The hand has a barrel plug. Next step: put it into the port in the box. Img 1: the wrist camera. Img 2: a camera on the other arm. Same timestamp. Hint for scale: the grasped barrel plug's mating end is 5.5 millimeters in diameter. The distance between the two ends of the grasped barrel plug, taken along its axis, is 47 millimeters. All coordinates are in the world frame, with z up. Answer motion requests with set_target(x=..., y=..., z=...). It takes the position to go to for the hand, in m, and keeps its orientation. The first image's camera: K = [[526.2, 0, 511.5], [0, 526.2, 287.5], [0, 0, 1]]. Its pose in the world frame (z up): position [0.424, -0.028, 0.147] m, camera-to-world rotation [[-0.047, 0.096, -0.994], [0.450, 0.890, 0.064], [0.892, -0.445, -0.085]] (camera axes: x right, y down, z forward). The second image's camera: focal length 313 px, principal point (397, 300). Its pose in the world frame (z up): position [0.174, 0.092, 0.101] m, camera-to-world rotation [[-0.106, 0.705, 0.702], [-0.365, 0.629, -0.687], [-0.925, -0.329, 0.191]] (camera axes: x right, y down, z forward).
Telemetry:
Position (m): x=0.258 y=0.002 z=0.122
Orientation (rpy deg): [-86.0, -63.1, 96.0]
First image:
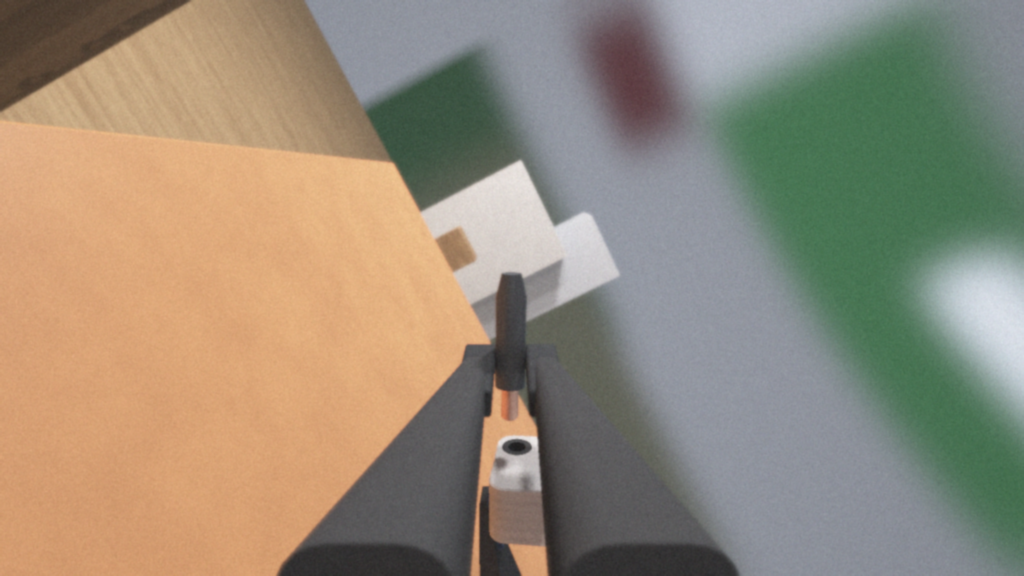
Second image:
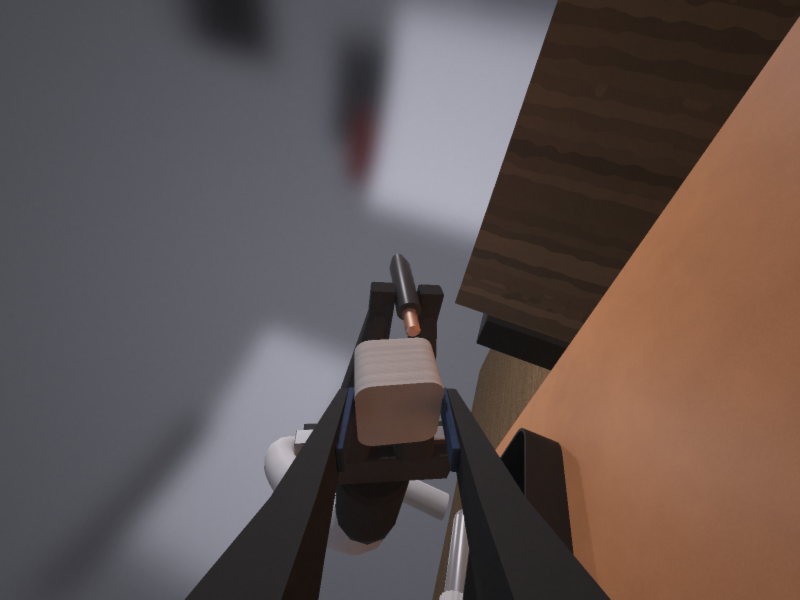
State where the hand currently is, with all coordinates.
x=0.258 y=0.002 z=0.122
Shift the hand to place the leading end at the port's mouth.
set_target(x=0.256, y=0.012, z=0.120)
